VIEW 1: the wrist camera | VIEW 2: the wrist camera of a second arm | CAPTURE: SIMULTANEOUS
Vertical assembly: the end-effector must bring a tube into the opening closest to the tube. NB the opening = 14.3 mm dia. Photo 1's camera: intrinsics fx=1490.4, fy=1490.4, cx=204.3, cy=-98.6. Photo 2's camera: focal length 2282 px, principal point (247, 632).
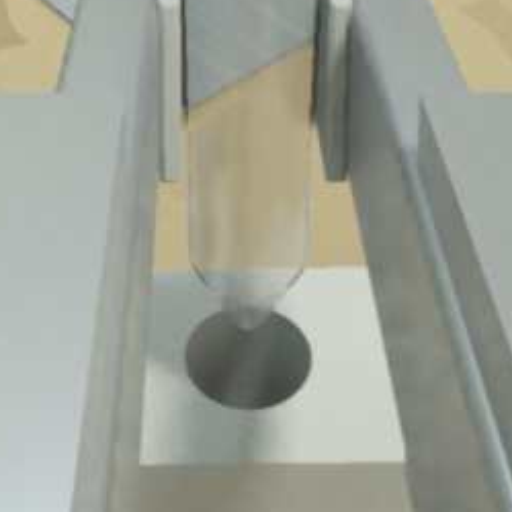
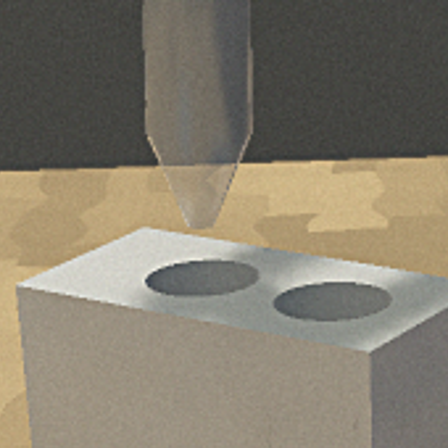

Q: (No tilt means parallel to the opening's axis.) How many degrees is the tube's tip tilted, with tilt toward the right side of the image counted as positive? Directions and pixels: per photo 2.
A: -3°
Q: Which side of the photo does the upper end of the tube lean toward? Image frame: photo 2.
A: The right.
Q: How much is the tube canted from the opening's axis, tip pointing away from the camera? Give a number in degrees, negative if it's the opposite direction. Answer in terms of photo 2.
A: -2
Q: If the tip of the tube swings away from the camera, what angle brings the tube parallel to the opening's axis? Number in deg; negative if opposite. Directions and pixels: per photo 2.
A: 2
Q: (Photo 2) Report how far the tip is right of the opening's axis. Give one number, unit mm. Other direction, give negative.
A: 0.2
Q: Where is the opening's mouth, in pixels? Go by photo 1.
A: (248, 356)
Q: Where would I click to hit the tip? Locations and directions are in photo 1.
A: (248, 317)
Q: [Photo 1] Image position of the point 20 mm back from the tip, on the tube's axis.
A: (249, 193)
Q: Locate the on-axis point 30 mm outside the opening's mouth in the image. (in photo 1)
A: (253, 160)
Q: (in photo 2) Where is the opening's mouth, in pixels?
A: (202, 278)
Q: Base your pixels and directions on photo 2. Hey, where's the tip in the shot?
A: (200, 225)
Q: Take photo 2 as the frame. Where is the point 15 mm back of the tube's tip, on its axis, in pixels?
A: (198, 102)
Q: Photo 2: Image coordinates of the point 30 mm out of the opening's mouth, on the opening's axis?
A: (187, 34)
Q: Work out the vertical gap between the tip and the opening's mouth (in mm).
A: 6.7
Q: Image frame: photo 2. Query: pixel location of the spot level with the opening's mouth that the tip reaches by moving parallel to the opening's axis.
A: (203, 277)
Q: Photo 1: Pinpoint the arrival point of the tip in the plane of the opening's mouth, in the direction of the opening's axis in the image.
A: (247, 357)
